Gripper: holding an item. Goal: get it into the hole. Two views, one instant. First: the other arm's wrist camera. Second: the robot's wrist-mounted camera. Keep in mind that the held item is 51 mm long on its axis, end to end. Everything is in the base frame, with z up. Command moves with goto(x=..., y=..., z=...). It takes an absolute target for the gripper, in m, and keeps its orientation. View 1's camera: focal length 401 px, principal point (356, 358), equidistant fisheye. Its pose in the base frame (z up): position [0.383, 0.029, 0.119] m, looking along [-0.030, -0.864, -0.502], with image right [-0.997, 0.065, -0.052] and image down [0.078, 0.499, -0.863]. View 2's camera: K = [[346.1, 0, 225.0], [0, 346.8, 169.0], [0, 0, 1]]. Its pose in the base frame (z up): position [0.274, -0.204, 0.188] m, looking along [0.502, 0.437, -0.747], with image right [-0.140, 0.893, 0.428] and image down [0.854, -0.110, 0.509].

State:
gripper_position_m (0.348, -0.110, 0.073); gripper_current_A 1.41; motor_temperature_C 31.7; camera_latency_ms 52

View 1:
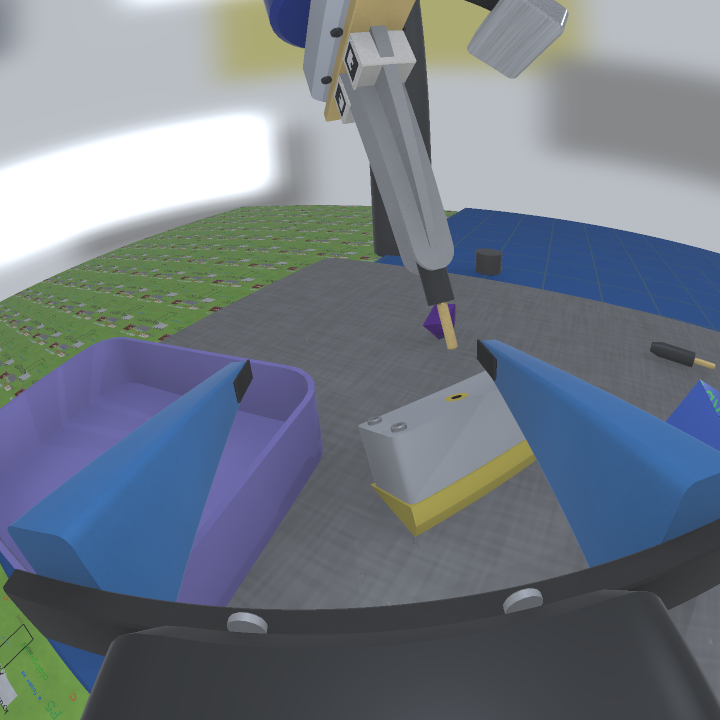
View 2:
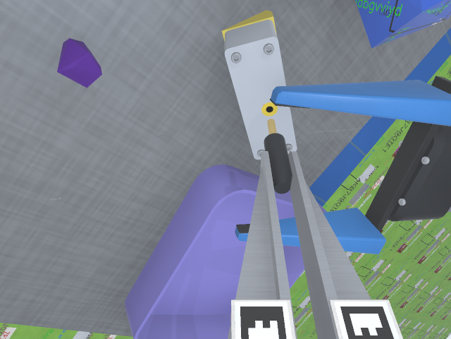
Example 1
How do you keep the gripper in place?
goto(x=0.348, y=-0.110, z=0.073)
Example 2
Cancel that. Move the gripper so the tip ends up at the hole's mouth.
goto(x=0.348, y=-0.101, z=0.057)
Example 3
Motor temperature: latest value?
31.7 C
